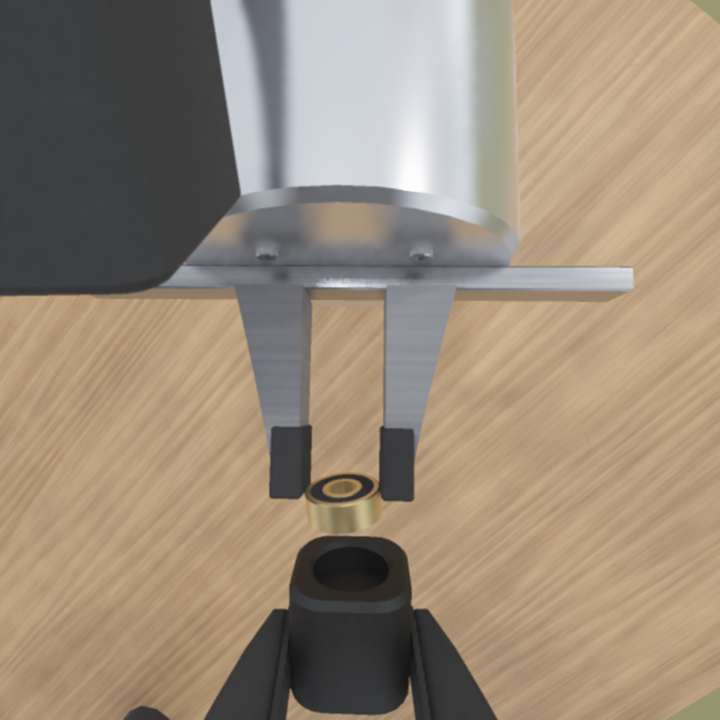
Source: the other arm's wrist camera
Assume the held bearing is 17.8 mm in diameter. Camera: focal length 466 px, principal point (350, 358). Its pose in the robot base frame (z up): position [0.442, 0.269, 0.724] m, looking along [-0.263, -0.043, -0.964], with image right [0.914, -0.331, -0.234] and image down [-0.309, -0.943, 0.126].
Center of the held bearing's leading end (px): (344, 513)
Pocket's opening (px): (350, 563)
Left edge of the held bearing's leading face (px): (307, 517)
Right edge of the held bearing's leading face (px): (382, 510)
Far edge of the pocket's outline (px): (350, 542)
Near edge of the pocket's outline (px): (351, 588)
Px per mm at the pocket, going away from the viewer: 2.5
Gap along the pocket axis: 11.7 mm
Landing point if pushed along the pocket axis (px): (344, 558)
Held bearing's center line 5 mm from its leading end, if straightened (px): (344, 494)
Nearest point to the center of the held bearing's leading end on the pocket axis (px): (351, 518)

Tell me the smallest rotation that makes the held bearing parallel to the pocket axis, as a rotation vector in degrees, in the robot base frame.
[-2, 1, -5]

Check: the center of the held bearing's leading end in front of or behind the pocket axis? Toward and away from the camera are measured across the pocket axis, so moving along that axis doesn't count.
Behind

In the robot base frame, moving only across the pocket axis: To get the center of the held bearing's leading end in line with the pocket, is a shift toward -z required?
No

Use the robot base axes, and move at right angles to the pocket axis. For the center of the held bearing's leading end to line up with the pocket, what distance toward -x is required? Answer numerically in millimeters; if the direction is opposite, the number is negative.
-1.8

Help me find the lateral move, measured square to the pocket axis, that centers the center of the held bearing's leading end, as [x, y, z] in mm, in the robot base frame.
[1.8, -0.8, 1.8]

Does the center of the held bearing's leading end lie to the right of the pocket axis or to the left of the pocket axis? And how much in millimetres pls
1.5 mm left

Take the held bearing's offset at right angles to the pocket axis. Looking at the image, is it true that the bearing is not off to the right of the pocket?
Yes

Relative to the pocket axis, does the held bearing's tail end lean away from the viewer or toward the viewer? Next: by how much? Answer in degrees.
0 deg

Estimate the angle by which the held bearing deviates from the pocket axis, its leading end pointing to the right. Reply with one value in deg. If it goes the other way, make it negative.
6

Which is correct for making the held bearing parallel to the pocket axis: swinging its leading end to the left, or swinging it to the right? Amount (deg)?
6 deg left
